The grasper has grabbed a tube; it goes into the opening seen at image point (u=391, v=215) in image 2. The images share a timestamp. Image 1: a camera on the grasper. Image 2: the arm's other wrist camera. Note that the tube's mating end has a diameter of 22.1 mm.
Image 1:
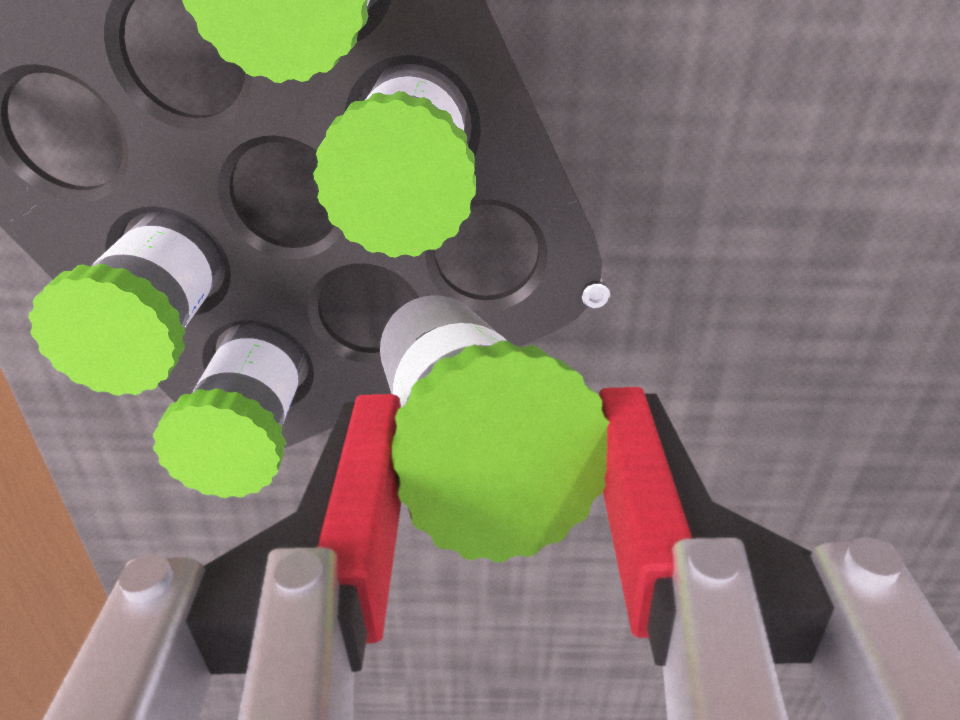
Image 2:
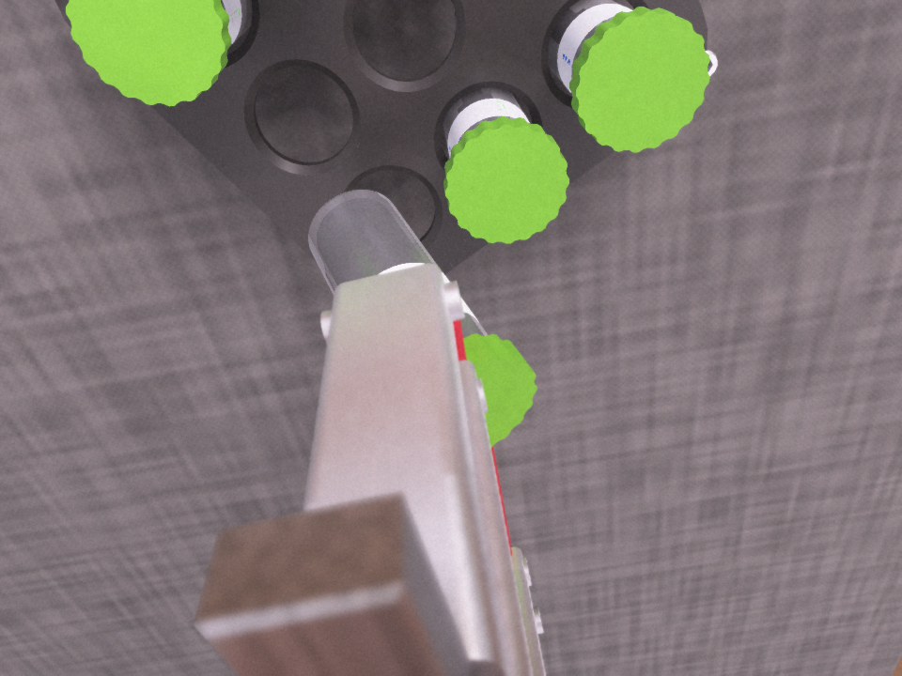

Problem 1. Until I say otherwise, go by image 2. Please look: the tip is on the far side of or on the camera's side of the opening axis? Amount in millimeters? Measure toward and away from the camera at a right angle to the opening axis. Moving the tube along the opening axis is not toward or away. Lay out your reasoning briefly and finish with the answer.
Image 2: tip at (353, 229), opening at (391, 215)
Image 1: tip at (433, 347), opening at (486, 258)
Let g be the gap along the axis, d the offset away from image 2's camera, and s the offset to the right in image 2
s ≈ -9.3 mm
In image 2 it looks 3.5 mm out along the axis: 0.41 g + 0.91 d + 0.06 s = 3.5
In image 1 it looks -11.2 mm across the axis (right is positive): 0.95 d + 0.31 s = -11.2
Solving: g = 29.3 mm, d = -8.8 mm
Answer: 8.8 mm to the camera's side

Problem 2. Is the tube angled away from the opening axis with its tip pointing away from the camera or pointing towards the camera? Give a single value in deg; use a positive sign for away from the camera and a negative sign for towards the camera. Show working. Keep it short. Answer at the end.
Tip at (353, 229)
10 mm back along its center line: (368, 253)
If it were straight, that would be at (351, 249)
The difference has a component of 4.6 px away from the camera
At about 4.01 px/mm, that's 4.6 / 4.01 = 1.1 mm
Its rear end leans asin(1.1 / 10) = 6° that way, so its tip points towards the camera
Answer: -6

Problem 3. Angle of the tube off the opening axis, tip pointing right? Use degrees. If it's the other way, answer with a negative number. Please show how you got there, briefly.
Tip at (353, 229)
10 mm back along its center line: (368, 253)
If it were straight, that would be at (351, 249)
The difference has a component of 17.1 px right
At about 4.55 px/mm, that's 17.1 / 4.55 = 3.8 mm
Its rear end leans asin(3.8 / 10) = 22° that way, so its tip points left
Answer: -22

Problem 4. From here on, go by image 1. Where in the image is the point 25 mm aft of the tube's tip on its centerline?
(455, 381)

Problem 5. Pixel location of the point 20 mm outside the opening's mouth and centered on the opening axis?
(486, 299)

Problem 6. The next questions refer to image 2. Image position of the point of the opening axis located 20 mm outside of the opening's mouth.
(391, 248)

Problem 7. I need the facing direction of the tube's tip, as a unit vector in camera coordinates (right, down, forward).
[-0.43, -0.64, 0.63]

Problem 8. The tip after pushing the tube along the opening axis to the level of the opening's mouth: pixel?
(358, 183)

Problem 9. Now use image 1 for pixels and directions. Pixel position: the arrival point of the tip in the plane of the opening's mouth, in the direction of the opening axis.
(440, 282)

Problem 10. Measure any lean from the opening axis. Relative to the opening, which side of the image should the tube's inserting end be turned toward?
Right

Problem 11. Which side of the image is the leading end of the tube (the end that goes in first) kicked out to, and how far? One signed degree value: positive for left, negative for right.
12°
